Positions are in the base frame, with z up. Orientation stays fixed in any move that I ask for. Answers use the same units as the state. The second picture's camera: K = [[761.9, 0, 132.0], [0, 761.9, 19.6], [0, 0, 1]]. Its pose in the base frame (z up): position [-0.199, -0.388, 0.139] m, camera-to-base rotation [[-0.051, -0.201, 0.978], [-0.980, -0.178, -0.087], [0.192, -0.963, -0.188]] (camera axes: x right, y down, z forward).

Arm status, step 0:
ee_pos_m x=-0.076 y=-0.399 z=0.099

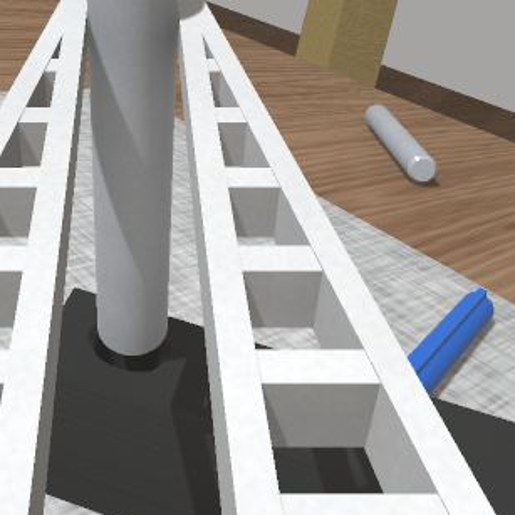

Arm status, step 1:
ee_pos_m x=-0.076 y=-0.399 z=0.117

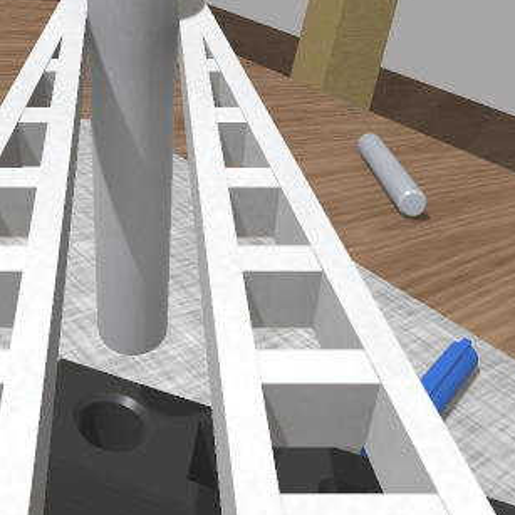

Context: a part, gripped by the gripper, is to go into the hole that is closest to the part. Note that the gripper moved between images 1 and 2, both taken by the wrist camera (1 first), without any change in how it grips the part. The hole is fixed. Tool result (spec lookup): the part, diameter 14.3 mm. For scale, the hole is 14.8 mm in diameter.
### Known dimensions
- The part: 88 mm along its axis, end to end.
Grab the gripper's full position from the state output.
x=-0.076 y=-0.399 z=0.117

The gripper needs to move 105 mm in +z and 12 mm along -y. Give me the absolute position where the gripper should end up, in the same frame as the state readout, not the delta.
x=-0.076 y=-0.411 z=0.222
